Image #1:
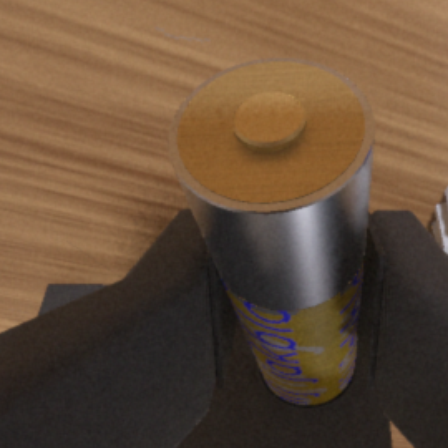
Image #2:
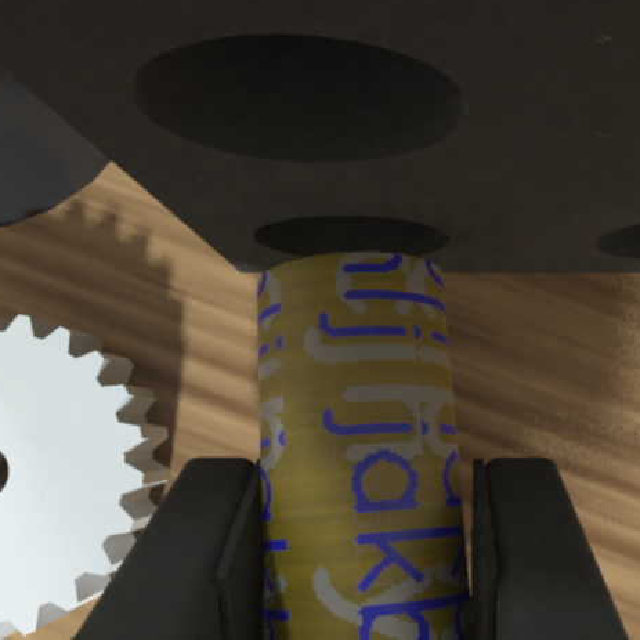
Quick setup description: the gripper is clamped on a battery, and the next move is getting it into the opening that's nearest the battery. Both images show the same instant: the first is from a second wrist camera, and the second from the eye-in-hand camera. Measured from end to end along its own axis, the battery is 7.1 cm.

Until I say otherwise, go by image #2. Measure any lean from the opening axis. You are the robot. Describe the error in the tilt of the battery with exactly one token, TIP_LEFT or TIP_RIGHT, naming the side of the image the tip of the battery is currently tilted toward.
TIP_LEFT

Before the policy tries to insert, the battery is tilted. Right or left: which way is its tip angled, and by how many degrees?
Left, 4 degrees

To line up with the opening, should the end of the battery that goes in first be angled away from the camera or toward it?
toward

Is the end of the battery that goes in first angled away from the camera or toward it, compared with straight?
away

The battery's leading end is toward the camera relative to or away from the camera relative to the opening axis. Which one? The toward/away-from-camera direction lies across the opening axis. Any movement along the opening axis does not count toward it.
Toward

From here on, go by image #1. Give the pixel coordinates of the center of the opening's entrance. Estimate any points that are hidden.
(307, 360)

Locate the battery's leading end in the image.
(307, 358)

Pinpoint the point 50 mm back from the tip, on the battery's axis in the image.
(287, 235)

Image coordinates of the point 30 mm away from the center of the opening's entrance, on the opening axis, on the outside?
(310, 289)

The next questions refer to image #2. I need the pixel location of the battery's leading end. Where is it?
(350, 278)

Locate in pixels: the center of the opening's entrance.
(352, 240)

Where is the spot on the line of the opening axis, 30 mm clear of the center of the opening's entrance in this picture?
(347, 504)

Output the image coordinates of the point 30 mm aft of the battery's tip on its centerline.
(365, 555)

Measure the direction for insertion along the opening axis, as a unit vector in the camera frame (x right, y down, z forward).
[0.00, -0.98, 0.19]

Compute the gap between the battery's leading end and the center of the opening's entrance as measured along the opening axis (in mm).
4.9 mm

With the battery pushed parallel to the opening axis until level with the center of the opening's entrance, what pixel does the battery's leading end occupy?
(351, 236)

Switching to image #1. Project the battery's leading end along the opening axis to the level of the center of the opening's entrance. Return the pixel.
(307, 367)

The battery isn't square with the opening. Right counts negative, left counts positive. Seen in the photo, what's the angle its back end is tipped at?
4°

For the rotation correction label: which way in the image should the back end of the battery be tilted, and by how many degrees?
Right, 4°
